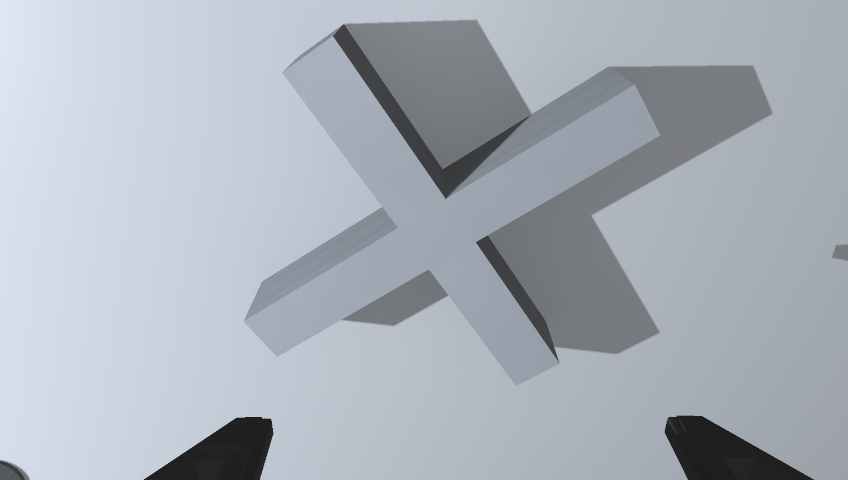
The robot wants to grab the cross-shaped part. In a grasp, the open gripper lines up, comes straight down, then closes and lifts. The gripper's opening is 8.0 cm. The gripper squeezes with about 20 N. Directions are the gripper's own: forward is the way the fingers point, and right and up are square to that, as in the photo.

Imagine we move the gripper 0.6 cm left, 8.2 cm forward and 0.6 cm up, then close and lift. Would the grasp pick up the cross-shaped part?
Yes.

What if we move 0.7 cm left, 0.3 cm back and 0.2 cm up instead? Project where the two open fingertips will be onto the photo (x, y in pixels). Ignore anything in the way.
(231, 429) and (635, 427)

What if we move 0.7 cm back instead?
(265, 449) and (677, 447)

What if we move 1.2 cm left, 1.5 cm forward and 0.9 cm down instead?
(238, 407) and (583, 406)

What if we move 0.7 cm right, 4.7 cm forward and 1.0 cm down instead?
(338, 330) and (623, 329)
